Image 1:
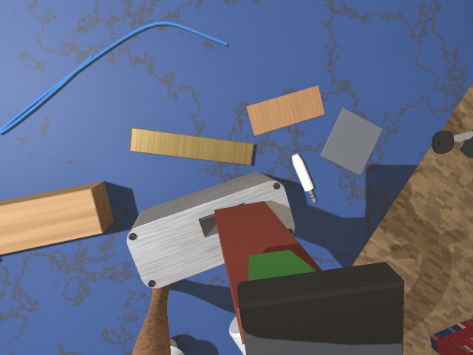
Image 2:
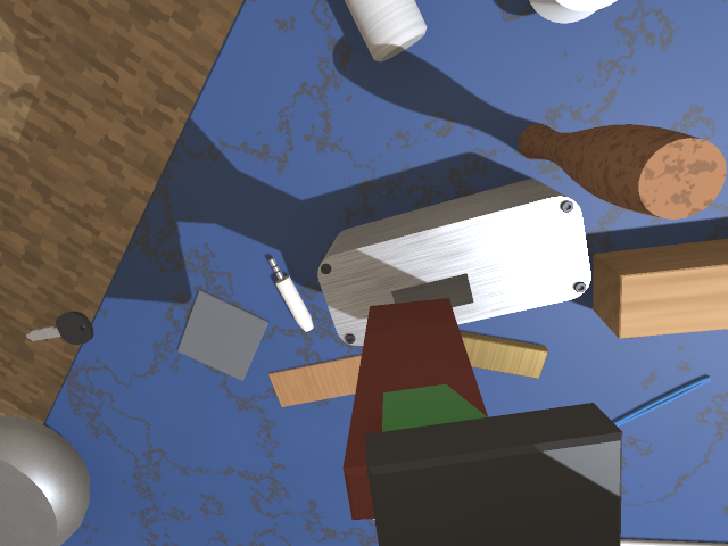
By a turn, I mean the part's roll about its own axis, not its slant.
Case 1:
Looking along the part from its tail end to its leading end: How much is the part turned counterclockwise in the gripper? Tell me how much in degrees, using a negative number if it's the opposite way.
0
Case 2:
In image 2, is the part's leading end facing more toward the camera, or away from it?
Away
